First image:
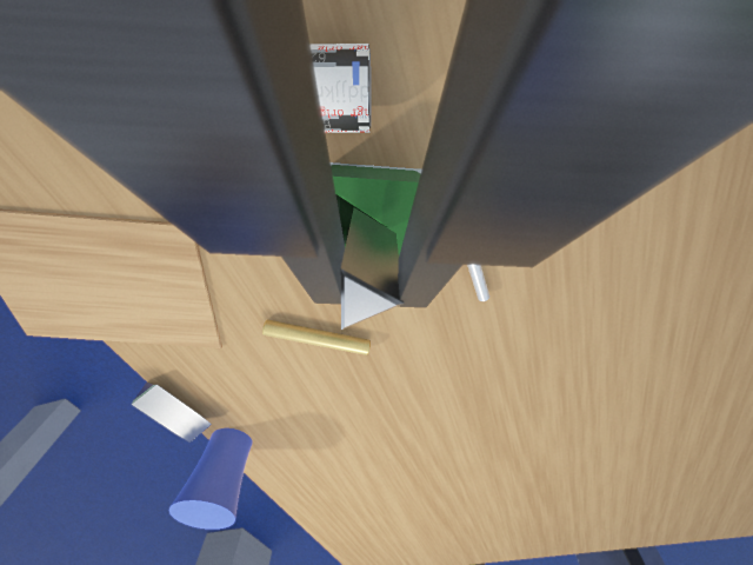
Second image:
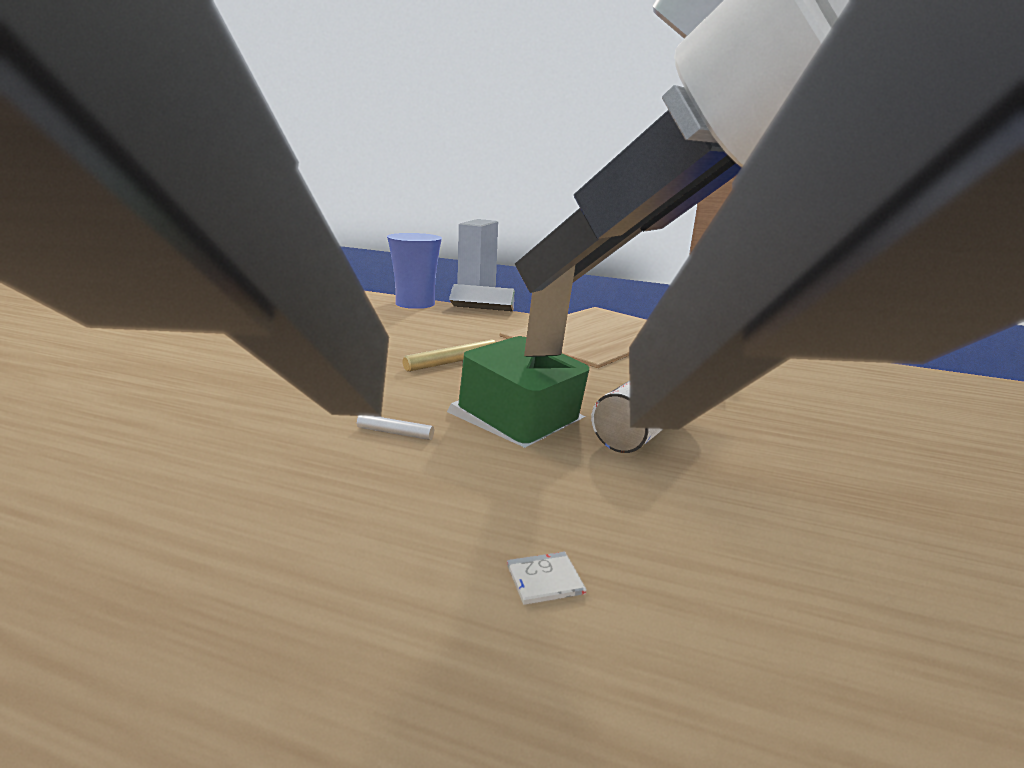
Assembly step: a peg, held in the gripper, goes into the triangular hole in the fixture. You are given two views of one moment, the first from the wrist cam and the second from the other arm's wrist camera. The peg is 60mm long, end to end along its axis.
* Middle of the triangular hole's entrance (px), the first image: x=350, y=223
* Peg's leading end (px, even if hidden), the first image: x=367, y=231
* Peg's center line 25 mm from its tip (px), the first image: x=366, y=254
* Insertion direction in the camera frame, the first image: [0.01, -0.46, 0.89]
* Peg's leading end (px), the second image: x=538, y=352
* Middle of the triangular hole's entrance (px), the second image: x=546, y=361
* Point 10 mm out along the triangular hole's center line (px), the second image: x=549, y=345
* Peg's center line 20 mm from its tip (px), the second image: x=543, y=318
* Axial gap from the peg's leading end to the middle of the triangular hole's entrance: 7 mm
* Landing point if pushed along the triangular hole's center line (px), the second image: x=536, y=364
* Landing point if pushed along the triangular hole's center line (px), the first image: x=368, y=226

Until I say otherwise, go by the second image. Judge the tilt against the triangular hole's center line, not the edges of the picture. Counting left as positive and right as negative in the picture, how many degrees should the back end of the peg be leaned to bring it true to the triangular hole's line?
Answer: -2°

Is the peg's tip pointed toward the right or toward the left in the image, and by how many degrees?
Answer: Toward the right, 2°

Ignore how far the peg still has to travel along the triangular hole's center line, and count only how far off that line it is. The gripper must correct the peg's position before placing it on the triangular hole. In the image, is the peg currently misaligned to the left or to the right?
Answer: To the left

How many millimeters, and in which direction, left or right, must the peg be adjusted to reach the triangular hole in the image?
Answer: 5 mm, right

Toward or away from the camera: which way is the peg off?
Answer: Toward the camera

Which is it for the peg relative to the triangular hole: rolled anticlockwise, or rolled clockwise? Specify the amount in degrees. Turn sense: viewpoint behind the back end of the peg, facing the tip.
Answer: Anticlockwise, 1 degree
